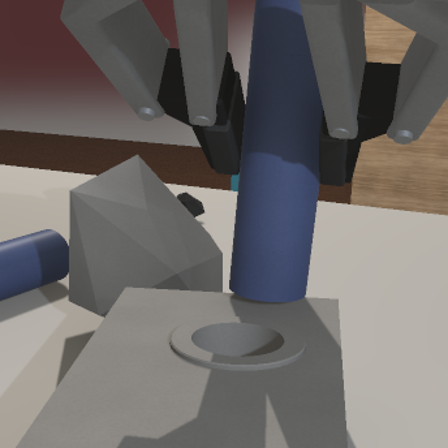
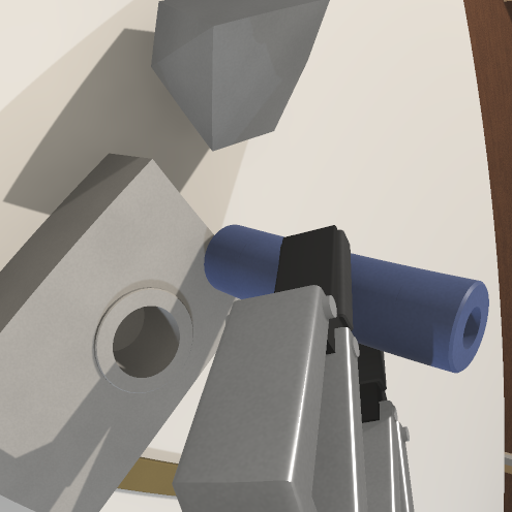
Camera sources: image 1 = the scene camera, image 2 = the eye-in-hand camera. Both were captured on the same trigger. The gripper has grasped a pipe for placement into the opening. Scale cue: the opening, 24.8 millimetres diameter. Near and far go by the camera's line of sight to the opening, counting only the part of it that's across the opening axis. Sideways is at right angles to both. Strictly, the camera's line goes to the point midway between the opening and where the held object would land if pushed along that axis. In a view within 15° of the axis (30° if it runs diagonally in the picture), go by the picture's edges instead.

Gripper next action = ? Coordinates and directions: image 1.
Swing the pipe's back end 3° left, pivoting on its leading end. Shift the pipe 8 mm left and 40 mm towards the camera. Then push it straight in.
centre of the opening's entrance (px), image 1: (237, 338)
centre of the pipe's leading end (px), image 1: (267, 289)
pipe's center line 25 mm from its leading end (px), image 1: (275, 210)
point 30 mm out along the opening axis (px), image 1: (241, 229)
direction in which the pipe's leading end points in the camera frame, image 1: [-0.06, 0.94, 0.33]
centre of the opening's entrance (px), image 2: (147, 342)
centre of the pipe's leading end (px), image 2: (231, 258)
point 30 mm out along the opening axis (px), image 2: (202, 378)
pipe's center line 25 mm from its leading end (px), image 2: (284, 275)
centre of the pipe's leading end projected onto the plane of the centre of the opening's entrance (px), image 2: (229, 257)
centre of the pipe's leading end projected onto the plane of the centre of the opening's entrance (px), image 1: (267, 292)

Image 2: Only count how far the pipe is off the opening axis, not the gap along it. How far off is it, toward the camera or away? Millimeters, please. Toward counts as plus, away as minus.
-16 mm

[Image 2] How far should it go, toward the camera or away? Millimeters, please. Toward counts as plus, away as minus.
+16 mm
